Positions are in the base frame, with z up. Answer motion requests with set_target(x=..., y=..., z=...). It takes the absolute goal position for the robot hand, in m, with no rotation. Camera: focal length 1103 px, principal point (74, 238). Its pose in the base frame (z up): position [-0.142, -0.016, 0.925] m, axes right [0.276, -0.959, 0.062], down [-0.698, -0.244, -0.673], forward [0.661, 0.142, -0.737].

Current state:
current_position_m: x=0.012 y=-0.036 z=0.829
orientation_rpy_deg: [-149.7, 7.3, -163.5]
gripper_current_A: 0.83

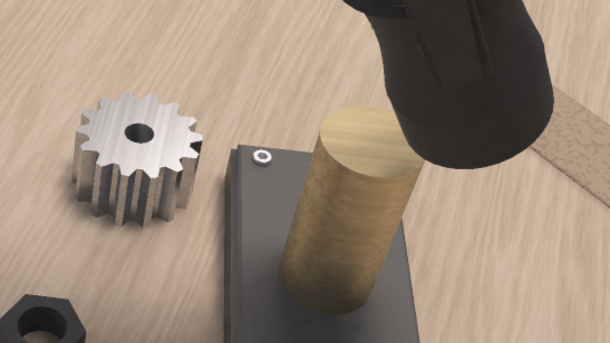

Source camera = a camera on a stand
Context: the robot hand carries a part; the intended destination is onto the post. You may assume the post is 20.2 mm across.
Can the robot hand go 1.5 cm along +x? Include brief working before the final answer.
Now at x=0.012 y=-0.036 z=0.829
Move by x=0.015 y=0.000 z=0.000
x: 0.012 + 0.015 = 0.027
y: -0.036 + 0.000 = -0.036
z: 0.829 + 0.000 = 0.829
=> set_target(x=0.027, y=-0.036, z=0.829)

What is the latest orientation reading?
[-149.7, 7.3, -163.5]
